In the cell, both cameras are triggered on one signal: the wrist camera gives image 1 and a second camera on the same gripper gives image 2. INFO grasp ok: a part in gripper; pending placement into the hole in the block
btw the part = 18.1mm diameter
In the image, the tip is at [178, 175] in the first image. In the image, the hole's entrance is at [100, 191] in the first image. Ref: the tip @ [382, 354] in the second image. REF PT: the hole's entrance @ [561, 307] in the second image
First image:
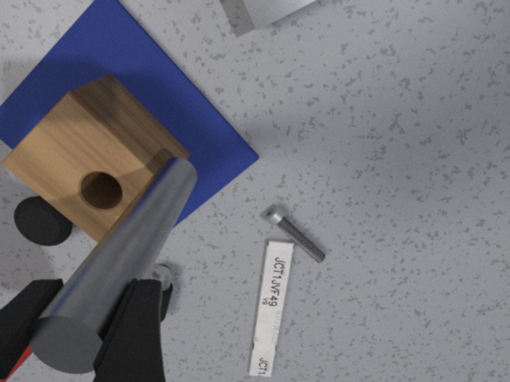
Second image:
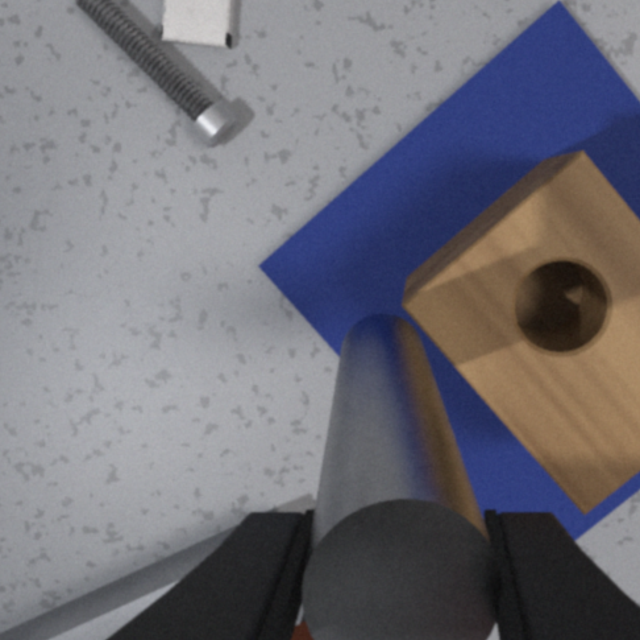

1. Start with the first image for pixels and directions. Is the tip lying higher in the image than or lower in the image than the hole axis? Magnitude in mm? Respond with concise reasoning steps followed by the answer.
Tip at [178, 175], hole at [100, 191]
Gap along the axis ≈ 3.0 mm
Pushed straight in, it lands at [179, 173]
Its miss has a component of 18.9 px toward the top of the picture
Scale that way ≈ 1.91 px/mm
Offset = 18.9 / 1.91 = 9.9 mm
Final answer: Higher, 9.9 mm
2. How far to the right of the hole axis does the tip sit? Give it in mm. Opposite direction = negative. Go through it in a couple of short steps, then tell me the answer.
Tip at [178, 175], hole at [100, 191]
Gap along the axis ≈ 3.0 mm
Pushed straight in, it lands at [179, 173]
Its miss has a component of 81.0 px to the right
Scale that way ≈ 2.07 px/mm
Offset = 81.0 / 2.07 = 39.1 mm
Final answer: 39.1
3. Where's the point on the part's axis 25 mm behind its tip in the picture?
[163, 198]
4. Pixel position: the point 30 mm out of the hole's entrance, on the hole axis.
[75, 222]
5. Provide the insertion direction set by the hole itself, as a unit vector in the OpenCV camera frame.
[0.00, -0.42, 0.91]
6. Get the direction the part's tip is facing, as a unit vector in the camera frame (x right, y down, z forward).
[0.07, -0.42, 0.91]
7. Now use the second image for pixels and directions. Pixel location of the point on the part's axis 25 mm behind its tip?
[384, 382]
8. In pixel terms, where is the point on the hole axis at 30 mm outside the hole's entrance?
[589, 331]
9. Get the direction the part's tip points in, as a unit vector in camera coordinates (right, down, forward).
[-0.07, -0.16, 0.99]
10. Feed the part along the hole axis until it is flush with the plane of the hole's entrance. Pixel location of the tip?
[383, 351]
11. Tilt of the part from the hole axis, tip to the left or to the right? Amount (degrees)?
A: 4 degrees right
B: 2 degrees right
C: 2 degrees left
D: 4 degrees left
D
